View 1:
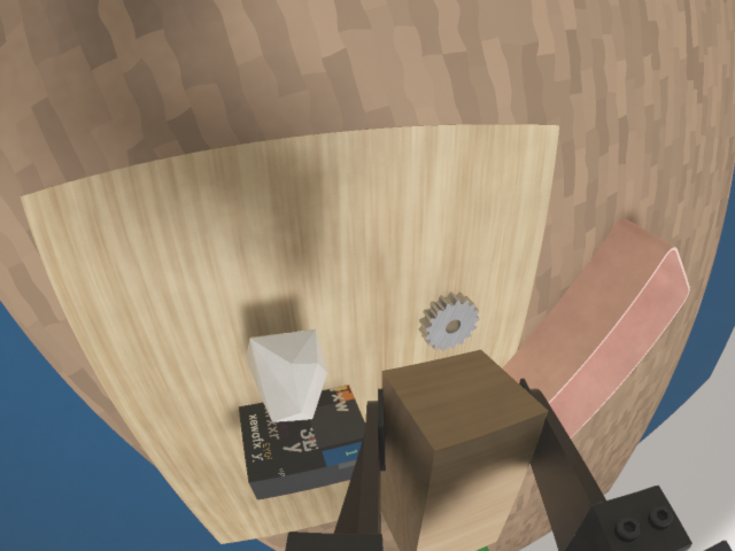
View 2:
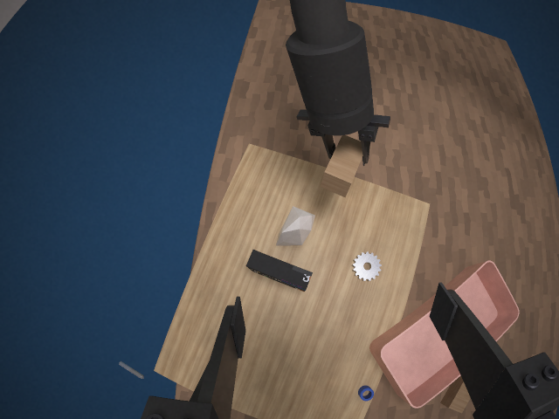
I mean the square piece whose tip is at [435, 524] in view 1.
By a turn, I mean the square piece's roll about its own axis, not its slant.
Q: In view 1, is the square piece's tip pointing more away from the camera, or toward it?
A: away
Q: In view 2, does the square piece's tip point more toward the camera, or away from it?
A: toward
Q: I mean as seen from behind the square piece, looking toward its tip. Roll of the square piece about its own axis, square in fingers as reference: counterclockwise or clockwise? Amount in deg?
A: counterclockwise, 20°
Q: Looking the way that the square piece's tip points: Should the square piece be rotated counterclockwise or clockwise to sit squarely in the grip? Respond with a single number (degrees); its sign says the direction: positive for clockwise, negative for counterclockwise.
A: 20
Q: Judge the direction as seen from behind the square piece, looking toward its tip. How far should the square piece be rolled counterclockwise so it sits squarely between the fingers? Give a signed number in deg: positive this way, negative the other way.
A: -20
